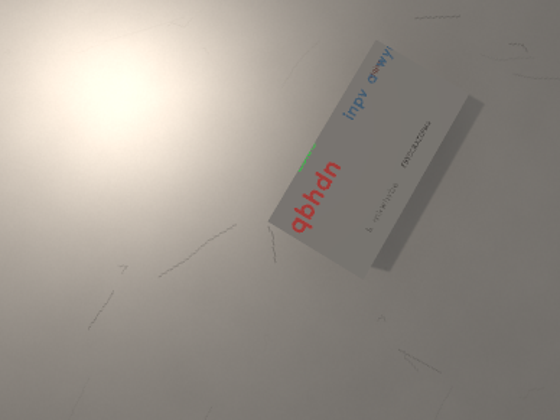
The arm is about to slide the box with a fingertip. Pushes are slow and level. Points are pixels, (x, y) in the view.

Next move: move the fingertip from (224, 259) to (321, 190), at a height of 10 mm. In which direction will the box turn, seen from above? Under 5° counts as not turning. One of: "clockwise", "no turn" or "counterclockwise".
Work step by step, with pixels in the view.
In the view, it goes mostly right.
The center of mass is at (368, 155).
The push's line passes through the center of mass.
Pushing right, through the center of mass, slides it with almost no turn.
Answer: no turn
